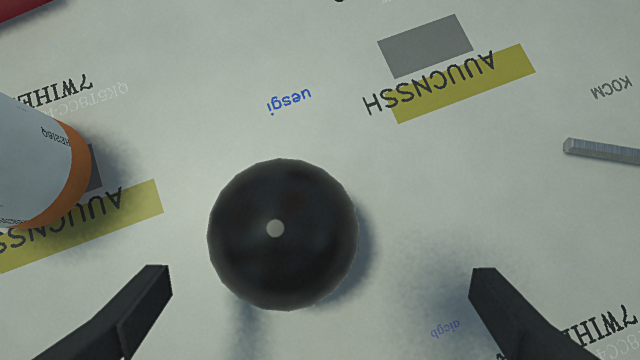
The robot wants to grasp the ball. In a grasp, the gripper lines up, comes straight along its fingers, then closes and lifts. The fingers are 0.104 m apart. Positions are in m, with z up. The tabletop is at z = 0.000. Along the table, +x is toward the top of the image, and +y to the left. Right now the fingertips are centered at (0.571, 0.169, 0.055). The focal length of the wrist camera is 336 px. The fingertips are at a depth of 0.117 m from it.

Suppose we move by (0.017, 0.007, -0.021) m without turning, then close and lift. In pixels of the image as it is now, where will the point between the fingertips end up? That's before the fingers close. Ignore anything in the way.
(303, 233)

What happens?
It's held firmly, and lifts cleanly.
